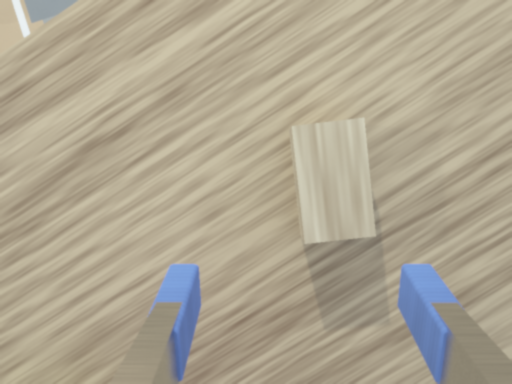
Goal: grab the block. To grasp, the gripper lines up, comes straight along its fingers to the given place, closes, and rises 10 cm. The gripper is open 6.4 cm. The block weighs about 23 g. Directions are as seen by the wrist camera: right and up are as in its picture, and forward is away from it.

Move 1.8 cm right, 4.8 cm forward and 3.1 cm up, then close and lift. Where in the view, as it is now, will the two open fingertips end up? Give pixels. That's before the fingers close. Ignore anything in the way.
[255, 191] and [403, 190]

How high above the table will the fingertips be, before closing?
2.4 cm

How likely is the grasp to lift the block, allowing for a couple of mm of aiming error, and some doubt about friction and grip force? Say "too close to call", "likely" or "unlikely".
too close to call

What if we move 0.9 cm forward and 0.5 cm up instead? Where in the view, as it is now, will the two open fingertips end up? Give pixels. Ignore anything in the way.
[203, 265] and [390, 265]

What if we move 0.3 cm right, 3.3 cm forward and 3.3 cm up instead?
[219, 184] and [380, 183]

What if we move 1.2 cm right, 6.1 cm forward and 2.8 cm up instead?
[242, 197] and [381, 196]

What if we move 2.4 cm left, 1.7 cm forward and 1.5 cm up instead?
[139, 233] and [316, 233]

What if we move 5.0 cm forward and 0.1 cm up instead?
[214, 258] and [361, 258]

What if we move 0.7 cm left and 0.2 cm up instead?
[178, 278] and [376, 278]

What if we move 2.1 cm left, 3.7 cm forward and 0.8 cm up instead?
[159, 247] and [316, 247]

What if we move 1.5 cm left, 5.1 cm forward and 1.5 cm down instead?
[181, 295] and [326, 296]
